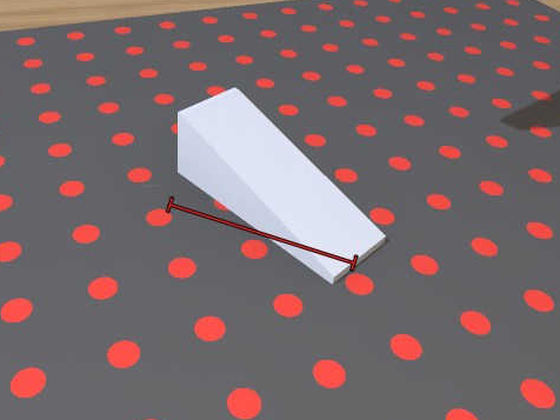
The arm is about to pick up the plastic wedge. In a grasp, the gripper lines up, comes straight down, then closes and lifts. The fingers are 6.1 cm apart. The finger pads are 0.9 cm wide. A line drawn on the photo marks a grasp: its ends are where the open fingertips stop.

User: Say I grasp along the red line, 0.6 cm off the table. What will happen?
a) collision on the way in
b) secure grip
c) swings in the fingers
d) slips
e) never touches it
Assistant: d
